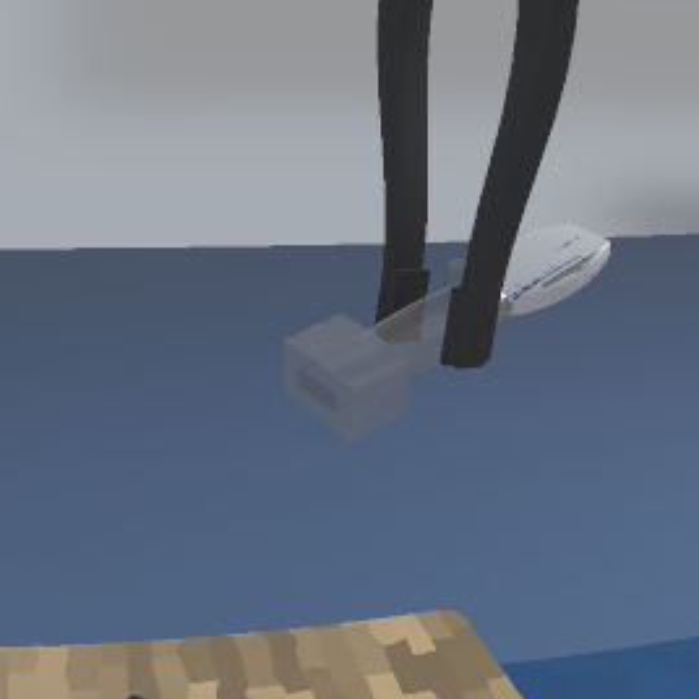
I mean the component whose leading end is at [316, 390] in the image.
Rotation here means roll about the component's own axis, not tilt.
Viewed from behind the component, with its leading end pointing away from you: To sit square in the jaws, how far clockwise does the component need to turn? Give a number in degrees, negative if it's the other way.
13

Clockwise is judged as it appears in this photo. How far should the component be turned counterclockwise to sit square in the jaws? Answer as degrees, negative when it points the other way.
13

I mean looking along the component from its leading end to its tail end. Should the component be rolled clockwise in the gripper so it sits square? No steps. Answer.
no
